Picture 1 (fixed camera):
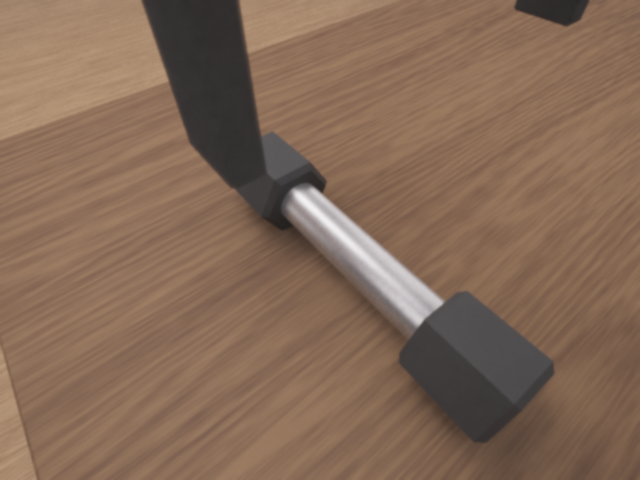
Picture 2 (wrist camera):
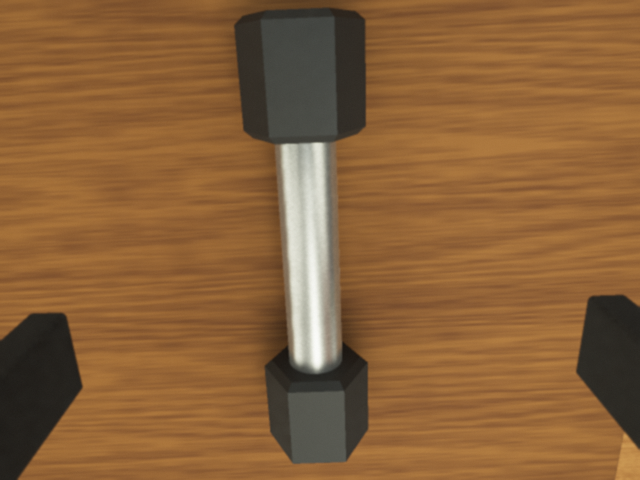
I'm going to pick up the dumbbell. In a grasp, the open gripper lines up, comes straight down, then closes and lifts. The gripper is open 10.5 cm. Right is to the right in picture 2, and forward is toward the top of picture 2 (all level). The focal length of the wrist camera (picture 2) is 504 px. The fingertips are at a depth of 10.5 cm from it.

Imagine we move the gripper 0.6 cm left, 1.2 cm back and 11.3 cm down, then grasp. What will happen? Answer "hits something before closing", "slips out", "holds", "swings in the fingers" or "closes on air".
holds

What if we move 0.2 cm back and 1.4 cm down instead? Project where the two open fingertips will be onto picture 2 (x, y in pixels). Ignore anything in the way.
[104, 325] and [549, 311]

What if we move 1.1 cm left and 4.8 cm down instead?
[112, 262] and [464, 251]
